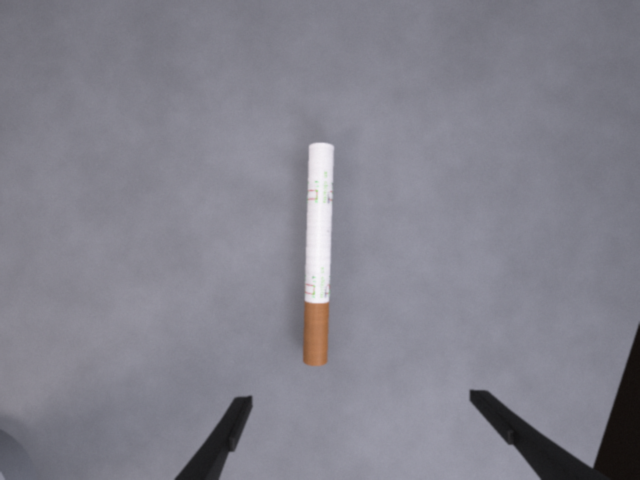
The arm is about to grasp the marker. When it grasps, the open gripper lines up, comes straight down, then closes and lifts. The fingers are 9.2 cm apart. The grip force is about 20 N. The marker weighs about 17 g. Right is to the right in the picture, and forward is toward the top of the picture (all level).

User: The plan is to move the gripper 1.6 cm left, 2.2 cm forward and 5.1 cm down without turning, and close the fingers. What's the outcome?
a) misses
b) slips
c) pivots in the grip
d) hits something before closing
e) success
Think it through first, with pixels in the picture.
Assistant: Open fingertips: [245, 315] and [400, 311]
Their height above the table: 2.7 cm
Way in: clear.
Between the pads: nothing. They close 1.0 cm short of it.
Answer: a
